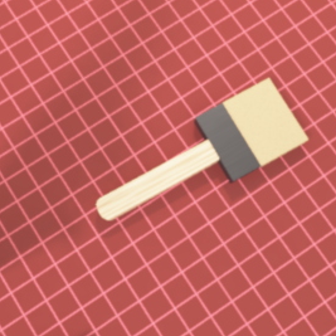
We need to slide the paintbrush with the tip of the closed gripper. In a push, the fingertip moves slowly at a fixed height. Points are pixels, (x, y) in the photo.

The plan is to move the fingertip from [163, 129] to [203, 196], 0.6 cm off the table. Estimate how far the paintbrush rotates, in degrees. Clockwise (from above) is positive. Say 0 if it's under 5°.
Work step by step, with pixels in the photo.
In the photo, it goes mostly down.
The center of mass is at [218, 148].
The push's line passes left of the center of mass.
Pushing down, left of the center of mass, turns it counterclockwise.
Answer: -32
